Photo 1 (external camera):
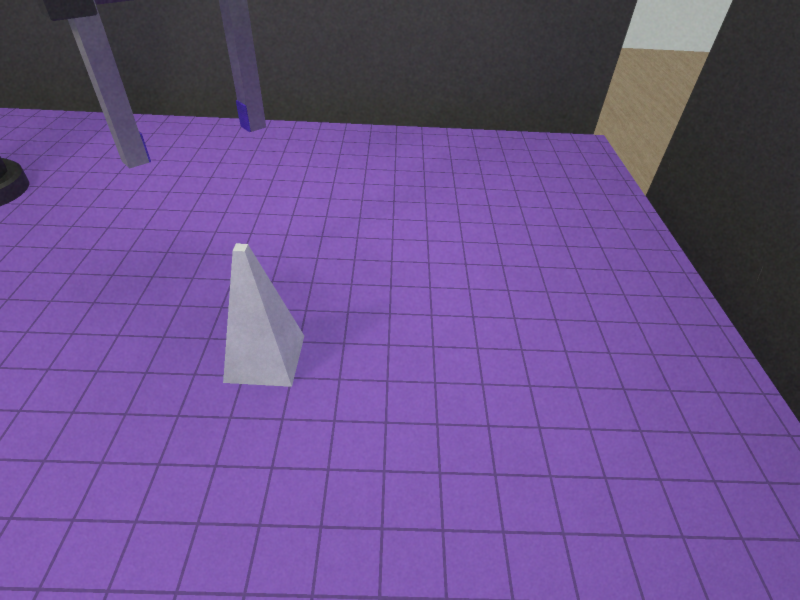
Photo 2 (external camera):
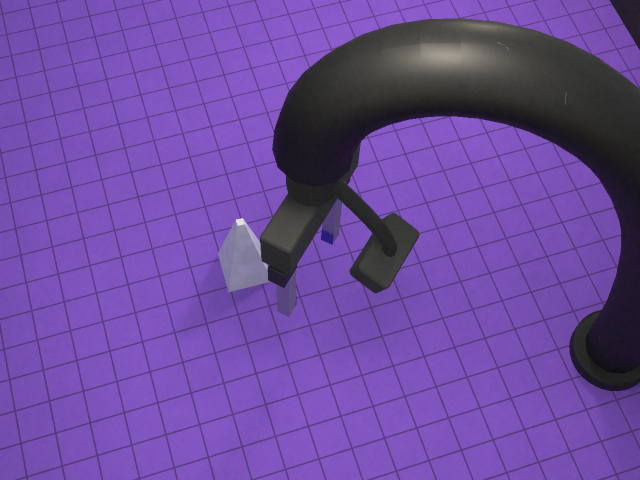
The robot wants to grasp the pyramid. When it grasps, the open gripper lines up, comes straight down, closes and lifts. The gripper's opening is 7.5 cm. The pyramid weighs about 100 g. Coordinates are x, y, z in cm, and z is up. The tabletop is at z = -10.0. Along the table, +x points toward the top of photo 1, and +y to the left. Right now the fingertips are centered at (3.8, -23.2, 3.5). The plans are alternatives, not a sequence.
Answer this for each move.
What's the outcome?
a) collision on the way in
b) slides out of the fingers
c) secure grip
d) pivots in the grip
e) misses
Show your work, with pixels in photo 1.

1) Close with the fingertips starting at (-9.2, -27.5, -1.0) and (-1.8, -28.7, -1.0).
Open fingertips: (224, 315) and (269, 242)
Their height above the table: 9.0 cm
Way in: clear.
The fingers overlap it by 1.9 cm from their tips.
Width at the pads: 1.6 cm
Once gripped, the pads press on it about 10° from head-on.
Weight: about 100 g
Center of mass: (259, 330), 0.3 cm horizontally from the middle of where it's gripped
The pads can hold that.
Answer: c

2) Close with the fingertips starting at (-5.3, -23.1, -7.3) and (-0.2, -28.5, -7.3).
Open fingertips: (195, 336) and (281, 292)
Their height above the table: 2.7 cm
Way in: clear.
The fingers overlap it by 1.5 cm from their tips.
They meet a corner or a slope.
That's too steep for friction to hold.
Answer: b

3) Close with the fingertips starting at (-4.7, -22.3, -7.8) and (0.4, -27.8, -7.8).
Open fingertips: (189, 334) and (274, 291)
Their height above the table: 2.2 cm
Way in: clear.
Between the pads: nothing. They close 0.4 cm to the side of it.
Answer: e

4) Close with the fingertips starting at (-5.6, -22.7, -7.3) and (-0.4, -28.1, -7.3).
Open fingertips: (188, 338) and (276, 294)
Their height above the table: 2.7 cm
Way in: clear.
The fingers overlap it by 1.3 cm from their tips.
They meet a corner or a slope.
That's too steep for friction to hold.
Answer: b

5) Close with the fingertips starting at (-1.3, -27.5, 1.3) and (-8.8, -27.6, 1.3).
Open fingertips: (248, 209) and (219, 281)
Their height above the table: 11.3 cm
Way in: clear.
Between the pads: nothing. They close 0.4 cm short of it.
Answer: e
